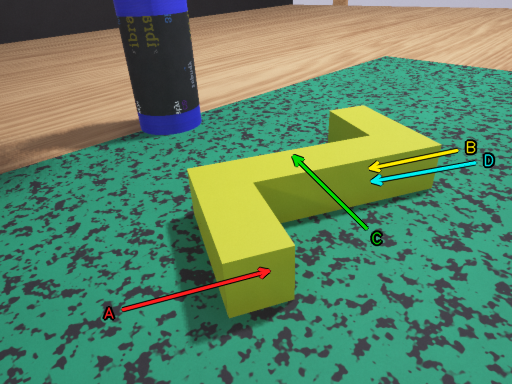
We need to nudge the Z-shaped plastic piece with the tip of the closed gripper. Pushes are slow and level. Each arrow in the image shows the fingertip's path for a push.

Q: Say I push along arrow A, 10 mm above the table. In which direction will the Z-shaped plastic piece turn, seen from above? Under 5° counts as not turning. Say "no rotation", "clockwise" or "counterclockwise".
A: counterclockwise

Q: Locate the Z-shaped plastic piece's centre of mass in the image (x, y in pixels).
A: (316, 179)
